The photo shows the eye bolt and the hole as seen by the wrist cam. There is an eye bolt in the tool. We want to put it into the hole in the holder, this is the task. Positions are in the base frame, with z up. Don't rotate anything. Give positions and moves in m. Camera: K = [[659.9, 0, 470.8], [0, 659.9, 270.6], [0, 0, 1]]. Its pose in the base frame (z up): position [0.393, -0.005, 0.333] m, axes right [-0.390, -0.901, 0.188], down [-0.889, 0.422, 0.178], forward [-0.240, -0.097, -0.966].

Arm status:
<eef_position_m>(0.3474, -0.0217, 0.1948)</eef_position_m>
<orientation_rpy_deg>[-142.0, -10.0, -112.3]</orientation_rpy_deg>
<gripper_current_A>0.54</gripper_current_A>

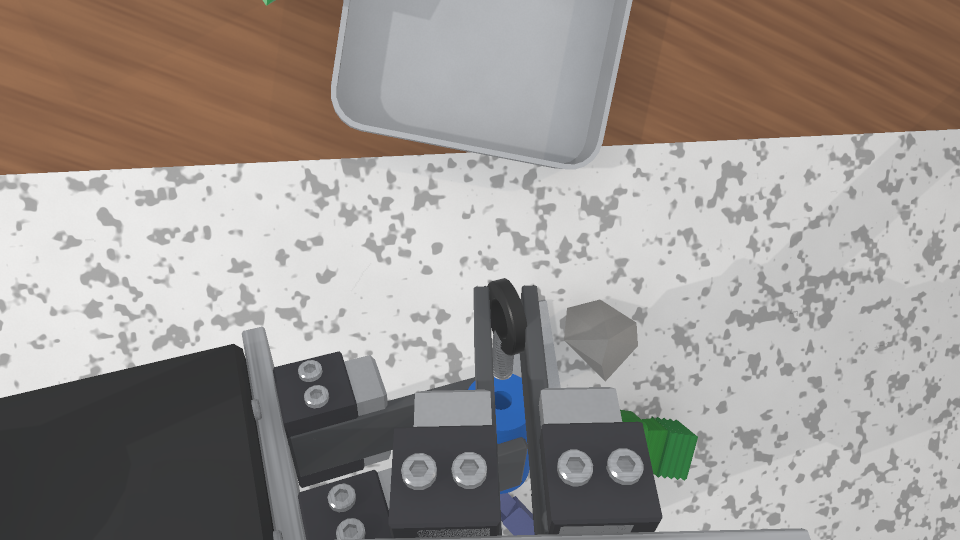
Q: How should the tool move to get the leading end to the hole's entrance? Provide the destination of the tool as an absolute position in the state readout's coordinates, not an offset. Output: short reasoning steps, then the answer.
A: Now at (0.3474, -0.0217, 0.1948)
Move by (-0.0090, 0.0025, -0.0062)
x: 0.3474 - 0.0090 = 0.3384
y: -0.0217 + 0.0025 = -0.0192
z: 0.1948 - 0.0062 = 0.1886
=> (0.3384, -0.0192, 0.1886)

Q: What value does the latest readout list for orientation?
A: [-142.0, -10.0, -112.3]
